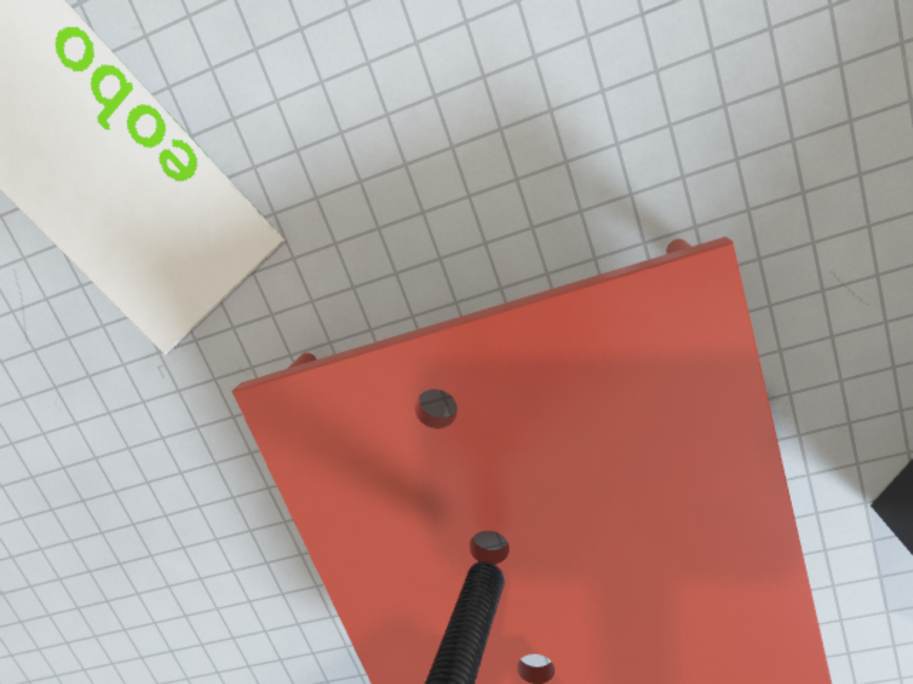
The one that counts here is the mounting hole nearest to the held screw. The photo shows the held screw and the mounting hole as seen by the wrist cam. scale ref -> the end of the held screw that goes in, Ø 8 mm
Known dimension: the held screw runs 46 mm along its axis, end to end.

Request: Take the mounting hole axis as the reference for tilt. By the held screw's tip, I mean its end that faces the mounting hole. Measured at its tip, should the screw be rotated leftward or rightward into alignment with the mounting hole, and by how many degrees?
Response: Leftward, 8.3°
